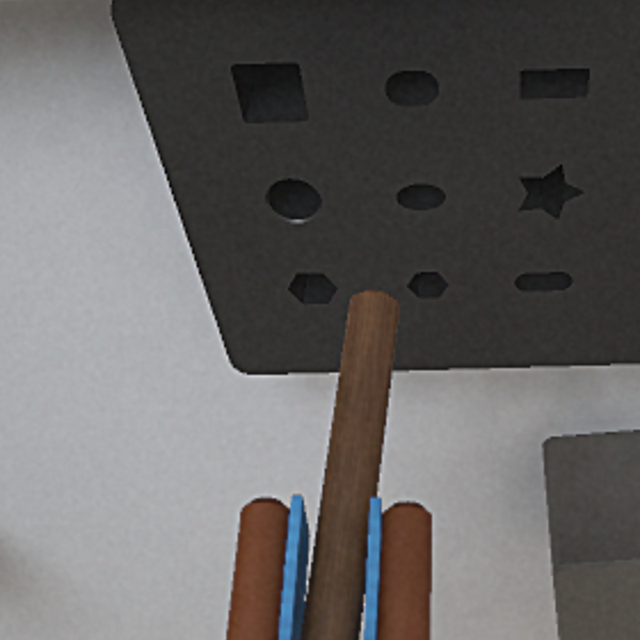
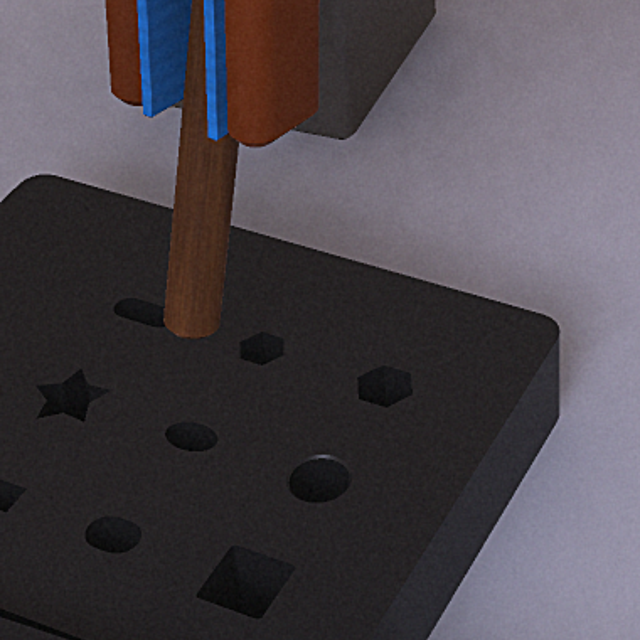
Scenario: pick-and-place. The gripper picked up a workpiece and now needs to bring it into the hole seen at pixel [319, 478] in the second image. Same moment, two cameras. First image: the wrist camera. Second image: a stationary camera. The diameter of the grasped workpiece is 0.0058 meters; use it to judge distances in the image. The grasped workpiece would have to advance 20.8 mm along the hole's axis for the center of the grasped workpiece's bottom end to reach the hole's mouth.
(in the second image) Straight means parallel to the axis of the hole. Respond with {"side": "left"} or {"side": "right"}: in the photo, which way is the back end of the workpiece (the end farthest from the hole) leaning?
{"side": "right"}
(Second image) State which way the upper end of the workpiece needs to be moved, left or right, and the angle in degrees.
Left, 13 degrees
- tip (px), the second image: (191, 328)
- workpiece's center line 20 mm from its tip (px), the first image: (354, 460)
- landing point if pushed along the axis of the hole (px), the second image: (215, 463)
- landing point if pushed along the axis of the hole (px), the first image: (382, 182)
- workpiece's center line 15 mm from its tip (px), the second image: (203, 205)
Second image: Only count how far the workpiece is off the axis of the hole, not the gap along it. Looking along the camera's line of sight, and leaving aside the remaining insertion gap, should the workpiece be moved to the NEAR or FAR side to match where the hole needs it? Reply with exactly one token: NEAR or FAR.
NEAR
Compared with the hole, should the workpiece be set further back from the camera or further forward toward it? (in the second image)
Further forward
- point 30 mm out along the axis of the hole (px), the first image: (268, 377)
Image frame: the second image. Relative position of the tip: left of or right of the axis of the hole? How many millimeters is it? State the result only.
11.2 mm left
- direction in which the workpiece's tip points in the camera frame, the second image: [-0.18, 0.84, 0.52]
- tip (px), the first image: (375, 298)
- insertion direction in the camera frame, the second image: [0.01, 0.74, 0.67]
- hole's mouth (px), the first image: (293, 201)
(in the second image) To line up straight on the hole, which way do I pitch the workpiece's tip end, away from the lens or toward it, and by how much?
Away from the lens, 8°
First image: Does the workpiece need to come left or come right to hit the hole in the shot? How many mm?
Left, 11.1 mm
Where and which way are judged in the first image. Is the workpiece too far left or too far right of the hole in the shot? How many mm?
Right, 11.1 mm
